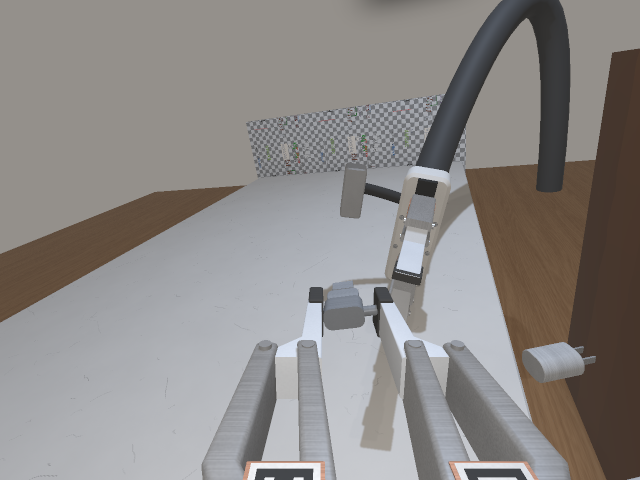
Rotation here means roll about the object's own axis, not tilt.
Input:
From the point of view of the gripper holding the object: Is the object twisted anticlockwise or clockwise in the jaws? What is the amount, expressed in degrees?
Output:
9° anticlockwise
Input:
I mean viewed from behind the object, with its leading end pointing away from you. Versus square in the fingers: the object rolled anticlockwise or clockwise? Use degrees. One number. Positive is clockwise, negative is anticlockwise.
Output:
-9
